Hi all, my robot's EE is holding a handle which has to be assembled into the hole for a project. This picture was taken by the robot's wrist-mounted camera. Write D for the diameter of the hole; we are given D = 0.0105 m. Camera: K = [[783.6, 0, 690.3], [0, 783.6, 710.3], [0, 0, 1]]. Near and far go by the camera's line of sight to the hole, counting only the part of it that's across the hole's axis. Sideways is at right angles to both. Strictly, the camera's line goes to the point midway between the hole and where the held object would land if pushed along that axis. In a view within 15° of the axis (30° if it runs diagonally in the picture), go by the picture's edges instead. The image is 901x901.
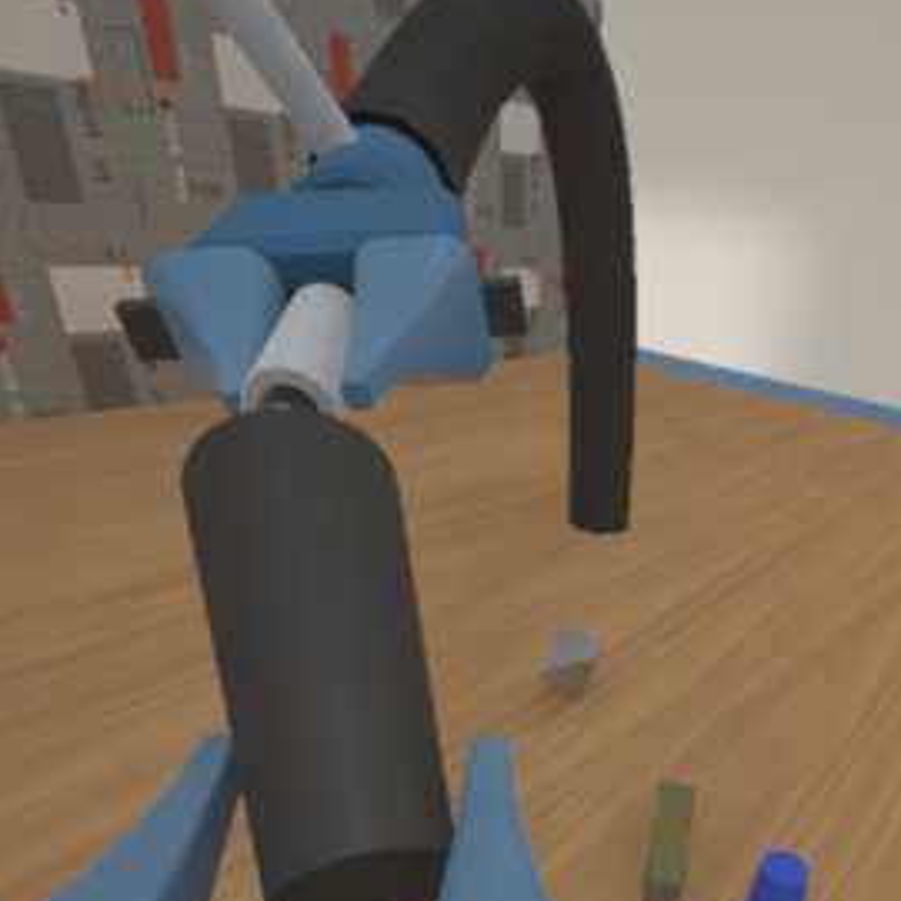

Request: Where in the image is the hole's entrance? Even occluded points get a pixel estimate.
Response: [290, 412]

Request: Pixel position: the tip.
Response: [284, 427]

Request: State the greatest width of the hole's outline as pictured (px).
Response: 66 px

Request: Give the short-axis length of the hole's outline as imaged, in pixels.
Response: 50 px

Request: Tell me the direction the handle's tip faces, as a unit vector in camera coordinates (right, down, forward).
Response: [-0.37, -0.79, 0.49]

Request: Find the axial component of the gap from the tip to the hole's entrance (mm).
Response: 3.8 mm

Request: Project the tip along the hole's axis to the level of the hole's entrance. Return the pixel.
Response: [288, 418]

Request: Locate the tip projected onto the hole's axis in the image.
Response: [286, 420]

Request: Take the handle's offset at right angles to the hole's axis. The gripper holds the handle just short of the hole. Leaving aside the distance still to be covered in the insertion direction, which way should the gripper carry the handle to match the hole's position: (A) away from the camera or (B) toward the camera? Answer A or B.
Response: B

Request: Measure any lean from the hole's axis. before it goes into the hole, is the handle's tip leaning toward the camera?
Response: yes

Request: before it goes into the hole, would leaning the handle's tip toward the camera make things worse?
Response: yes
